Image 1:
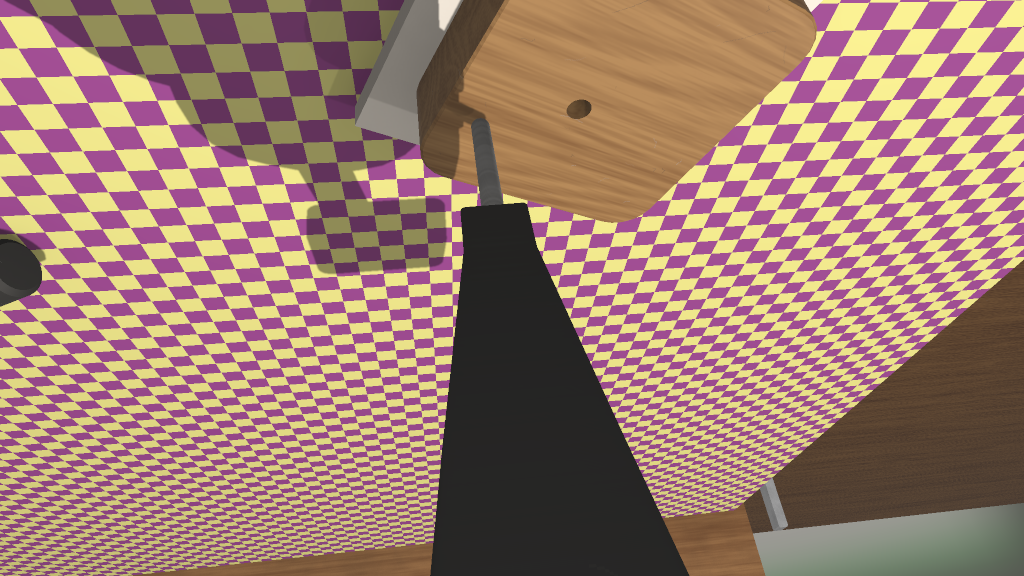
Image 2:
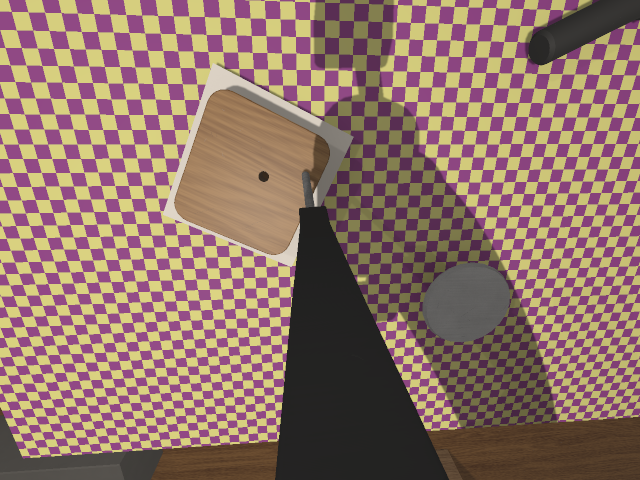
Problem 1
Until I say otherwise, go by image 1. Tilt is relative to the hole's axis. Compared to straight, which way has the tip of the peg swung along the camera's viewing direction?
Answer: Away from the camera
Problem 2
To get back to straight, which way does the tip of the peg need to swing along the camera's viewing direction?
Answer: Toward the camera
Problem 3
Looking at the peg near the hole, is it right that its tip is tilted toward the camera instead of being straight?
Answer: No
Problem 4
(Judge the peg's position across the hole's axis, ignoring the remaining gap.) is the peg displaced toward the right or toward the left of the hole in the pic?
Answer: toward the left
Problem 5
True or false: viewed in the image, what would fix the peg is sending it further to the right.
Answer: True
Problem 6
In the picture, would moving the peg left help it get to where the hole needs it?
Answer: No
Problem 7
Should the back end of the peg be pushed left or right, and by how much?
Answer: Left, 2°
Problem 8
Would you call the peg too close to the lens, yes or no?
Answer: Yes
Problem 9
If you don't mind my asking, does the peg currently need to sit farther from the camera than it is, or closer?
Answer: farther
